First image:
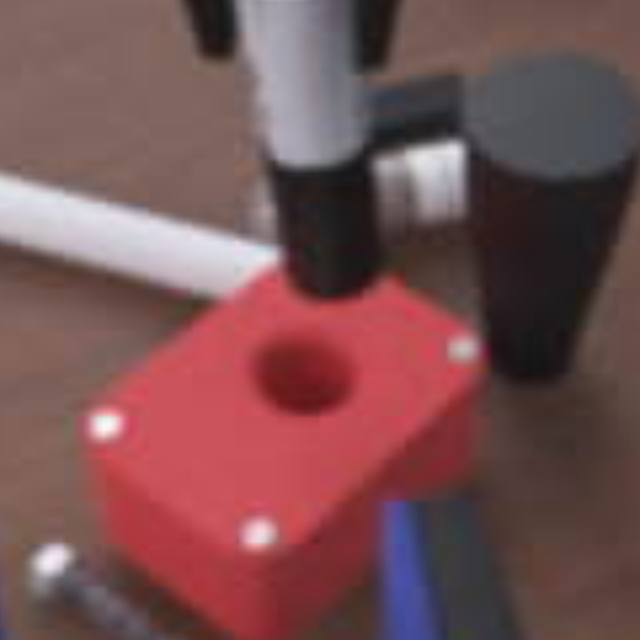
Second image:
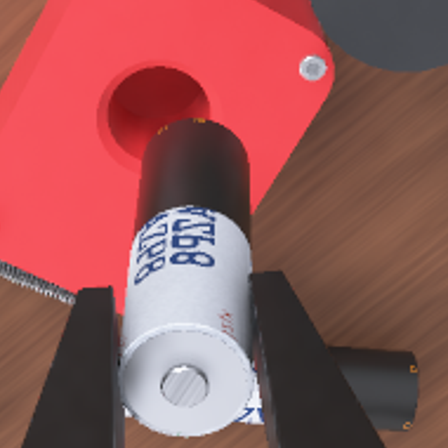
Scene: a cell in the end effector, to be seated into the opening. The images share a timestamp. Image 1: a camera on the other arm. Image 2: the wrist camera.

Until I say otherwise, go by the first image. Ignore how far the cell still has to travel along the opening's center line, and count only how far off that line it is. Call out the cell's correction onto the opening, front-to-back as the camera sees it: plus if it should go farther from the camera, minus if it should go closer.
-1 mm

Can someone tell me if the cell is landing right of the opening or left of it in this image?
It's landing right of it.

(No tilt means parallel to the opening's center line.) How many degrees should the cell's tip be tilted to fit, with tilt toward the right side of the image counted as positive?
-4.5°

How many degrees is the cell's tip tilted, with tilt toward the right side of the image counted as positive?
4.5°
